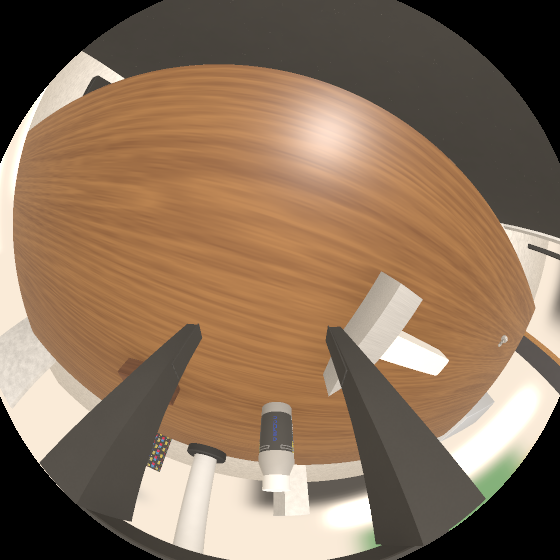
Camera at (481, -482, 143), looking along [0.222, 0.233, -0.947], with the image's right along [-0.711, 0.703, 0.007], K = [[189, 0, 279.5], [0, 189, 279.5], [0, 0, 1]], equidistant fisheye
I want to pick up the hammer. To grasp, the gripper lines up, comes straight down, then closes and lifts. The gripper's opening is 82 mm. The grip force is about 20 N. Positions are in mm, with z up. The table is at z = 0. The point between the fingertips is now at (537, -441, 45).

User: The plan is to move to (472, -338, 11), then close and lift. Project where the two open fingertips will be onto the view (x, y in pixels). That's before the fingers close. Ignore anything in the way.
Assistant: (353, 333) and (419, 326)

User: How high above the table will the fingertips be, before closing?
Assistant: 11 mm

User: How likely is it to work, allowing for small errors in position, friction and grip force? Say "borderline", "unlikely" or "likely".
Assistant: unlikely
